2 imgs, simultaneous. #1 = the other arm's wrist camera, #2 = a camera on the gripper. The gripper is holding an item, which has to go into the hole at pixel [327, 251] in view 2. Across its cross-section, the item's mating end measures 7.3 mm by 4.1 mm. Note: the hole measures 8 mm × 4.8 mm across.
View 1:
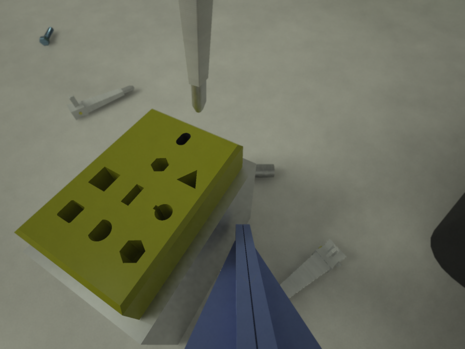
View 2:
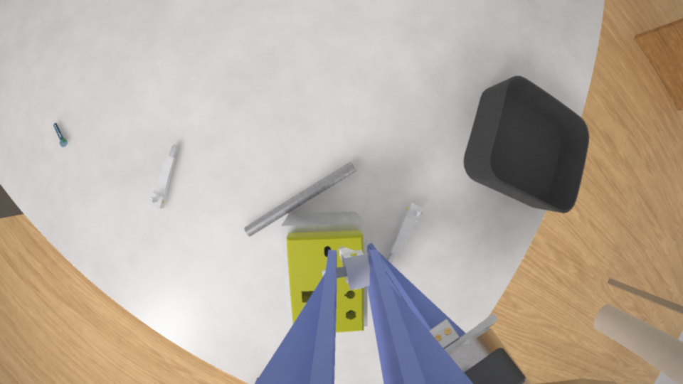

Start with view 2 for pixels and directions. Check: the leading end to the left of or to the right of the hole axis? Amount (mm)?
Right, 8.2 mm
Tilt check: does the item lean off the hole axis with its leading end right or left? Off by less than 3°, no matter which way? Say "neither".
neither
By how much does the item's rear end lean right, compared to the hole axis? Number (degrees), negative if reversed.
2
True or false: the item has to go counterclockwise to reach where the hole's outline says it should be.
False.
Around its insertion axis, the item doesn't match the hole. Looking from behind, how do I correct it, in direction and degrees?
Clockwise by 8°
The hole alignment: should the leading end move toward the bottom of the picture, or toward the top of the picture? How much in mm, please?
Down, 4.7 mm
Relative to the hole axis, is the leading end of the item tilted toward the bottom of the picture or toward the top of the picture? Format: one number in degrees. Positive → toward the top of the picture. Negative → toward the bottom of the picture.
-7
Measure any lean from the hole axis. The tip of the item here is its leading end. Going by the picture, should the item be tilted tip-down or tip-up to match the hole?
tip-up
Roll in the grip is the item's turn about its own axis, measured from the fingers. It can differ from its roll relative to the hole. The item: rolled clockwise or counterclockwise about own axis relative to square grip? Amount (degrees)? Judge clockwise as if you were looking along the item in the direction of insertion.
Counterclockwise, 10°
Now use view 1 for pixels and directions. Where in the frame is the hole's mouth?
(183, 138)
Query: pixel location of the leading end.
(199, 109)
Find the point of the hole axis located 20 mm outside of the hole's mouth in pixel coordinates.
(174, 103)
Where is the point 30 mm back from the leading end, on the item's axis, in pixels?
(197, 26)
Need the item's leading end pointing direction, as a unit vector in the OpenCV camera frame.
[-0.08, 0.64, 0.76]
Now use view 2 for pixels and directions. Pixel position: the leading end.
(341, 251)
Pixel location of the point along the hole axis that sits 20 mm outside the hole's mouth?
(328, 260)
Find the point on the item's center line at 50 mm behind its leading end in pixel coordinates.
(353, 265)
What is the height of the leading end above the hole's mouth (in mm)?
17.0 mm
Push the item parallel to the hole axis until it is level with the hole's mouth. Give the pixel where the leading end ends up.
(339, 244)
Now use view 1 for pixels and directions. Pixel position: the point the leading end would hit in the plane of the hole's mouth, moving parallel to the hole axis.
(204, 139)
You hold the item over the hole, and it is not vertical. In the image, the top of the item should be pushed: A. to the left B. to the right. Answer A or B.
A
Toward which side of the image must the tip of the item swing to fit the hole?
Right
